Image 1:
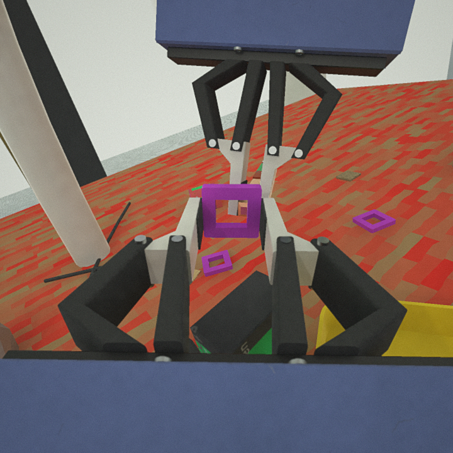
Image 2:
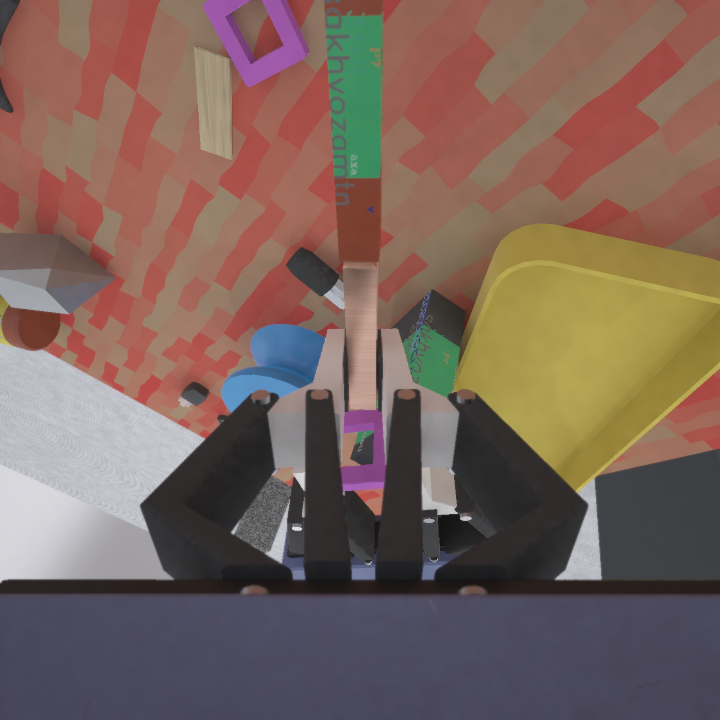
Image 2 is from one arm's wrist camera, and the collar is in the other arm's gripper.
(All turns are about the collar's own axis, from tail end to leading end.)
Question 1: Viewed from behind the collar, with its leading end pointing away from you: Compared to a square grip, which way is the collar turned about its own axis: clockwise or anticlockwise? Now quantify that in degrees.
0°
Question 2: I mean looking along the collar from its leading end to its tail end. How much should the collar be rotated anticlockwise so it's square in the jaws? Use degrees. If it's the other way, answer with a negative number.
0
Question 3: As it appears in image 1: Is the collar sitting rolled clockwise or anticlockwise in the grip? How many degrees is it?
0°
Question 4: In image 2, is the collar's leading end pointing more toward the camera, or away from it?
toward
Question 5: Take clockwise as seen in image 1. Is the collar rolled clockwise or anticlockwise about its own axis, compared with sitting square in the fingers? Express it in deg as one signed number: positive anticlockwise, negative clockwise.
0
